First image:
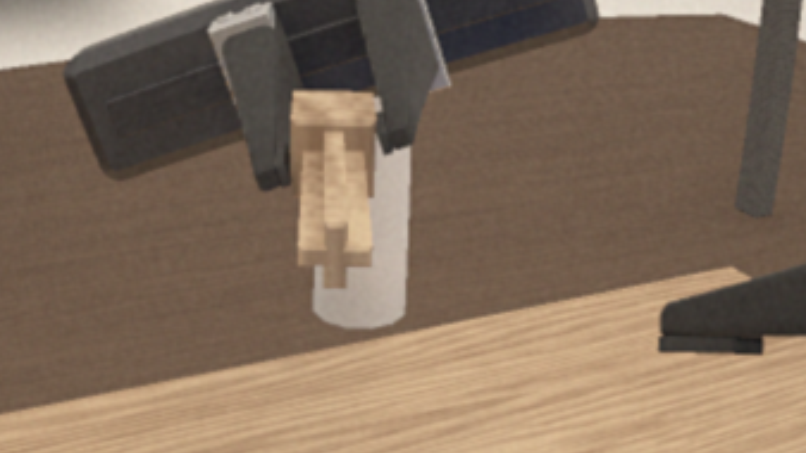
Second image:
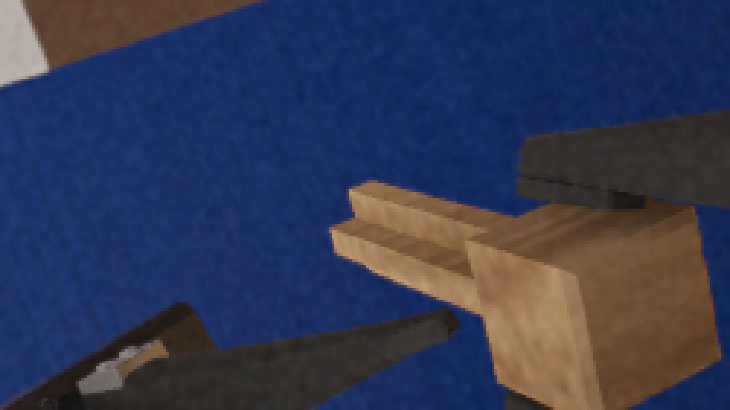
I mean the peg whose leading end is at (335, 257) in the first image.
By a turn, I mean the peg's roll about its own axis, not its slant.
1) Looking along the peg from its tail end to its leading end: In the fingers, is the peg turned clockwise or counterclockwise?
counterclockwise
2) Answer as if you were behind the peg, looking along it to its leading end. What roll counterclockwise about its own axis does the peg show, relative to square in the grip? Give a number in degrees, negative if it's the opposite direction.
19
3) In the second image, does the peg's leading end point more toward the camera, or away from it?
away
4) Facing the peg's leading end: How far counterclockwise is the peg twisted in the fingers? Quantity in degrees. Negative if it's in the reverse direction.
-19
